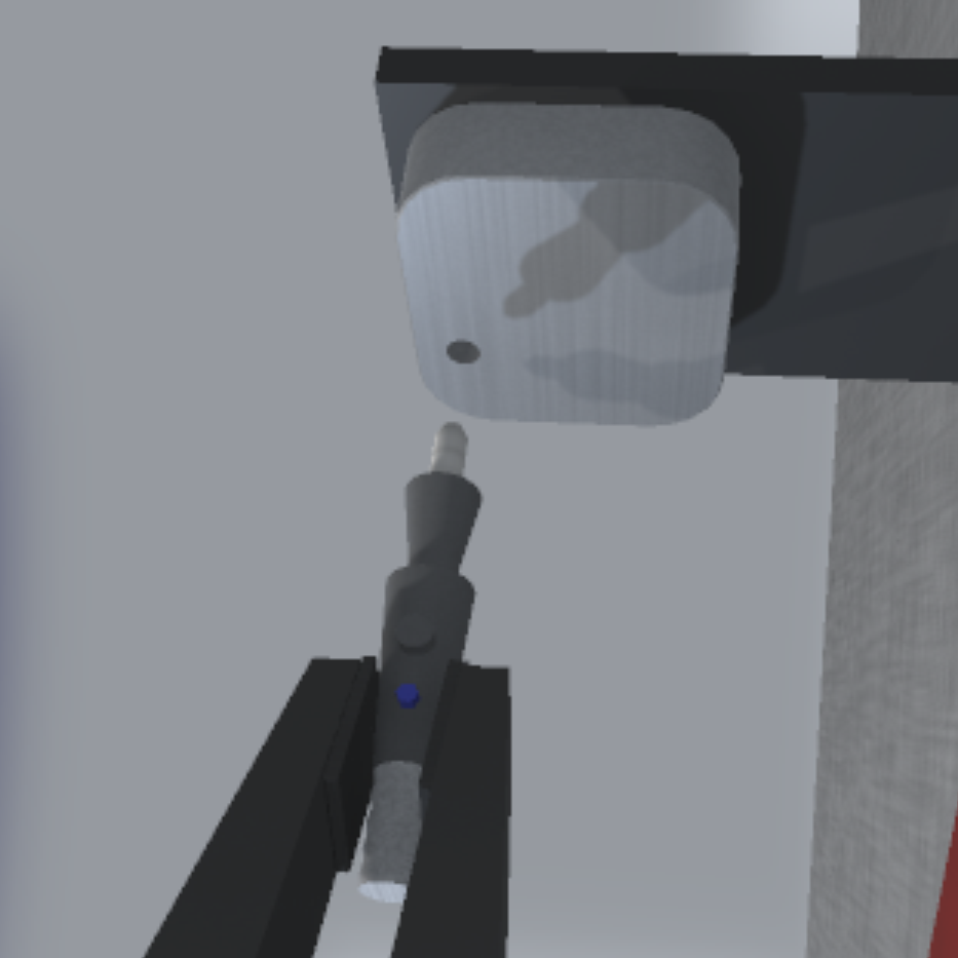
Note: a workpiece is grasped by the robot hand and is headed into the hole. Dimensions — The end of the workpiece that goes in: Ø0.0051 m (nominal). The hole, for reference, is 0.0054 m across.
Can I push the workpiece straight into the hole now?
Yes. It's lined up and straight, so guide it straight in.
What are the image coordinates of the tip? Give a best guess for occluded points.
[452, 428]
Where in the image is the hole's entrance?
[463, 352]
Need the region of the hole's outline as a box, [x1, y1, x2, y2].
[446, 340, 480, 364]
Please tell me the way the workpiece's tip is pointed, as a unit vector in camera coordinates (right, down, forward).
[0.08, -0.89, 0.45]
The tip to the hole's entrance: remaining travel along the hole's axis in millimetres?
15.2 mm
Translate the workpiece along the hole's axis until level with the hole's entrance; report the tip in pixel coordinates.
[463, 352]
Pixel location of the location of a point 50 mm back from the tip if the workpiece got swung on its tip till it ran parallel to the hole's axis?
[413, 715]
